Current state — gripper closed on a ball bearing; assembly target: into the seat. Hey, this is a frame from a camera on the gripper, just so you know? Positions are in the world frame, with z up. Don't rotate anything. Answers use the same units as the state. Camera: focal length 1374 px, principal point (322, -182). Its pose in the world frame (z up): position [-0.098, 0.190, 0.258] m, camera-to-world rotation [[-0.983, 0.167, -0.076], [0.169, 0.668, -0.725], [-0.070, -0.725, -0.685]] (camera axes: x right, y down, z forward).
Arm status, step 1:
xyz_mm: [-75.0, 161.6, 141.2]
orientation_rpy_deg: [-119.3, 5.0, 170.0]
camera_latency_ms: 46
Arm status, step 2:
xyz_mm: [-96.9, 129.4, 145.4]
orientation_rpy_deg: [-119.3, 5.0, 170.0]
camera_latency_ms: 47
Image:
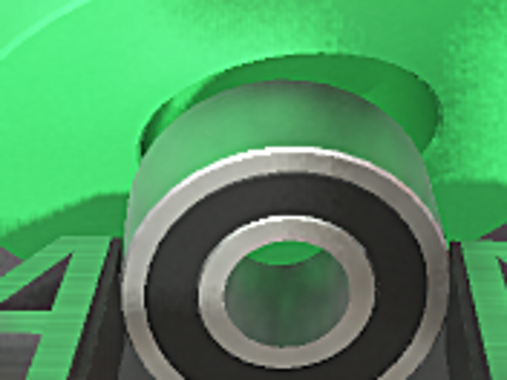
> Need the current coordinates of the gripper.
[-96.9, 129.4, 145.4]
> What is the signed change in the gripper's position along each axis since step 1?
[-21.9, -32.2, 4.2]
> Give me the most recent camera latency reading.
47 ms
